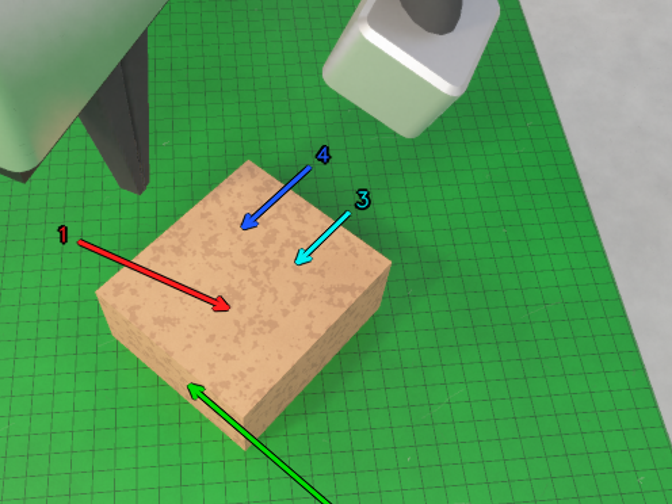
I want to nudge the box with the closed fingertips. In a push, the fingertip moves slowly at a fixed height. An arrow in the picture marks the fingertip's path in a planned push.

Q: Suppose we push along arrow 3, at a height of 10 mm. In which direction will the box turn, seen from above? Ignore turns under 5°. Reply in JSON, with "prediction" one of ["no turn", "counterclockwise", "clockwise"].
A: {"prediction": "no turn"}
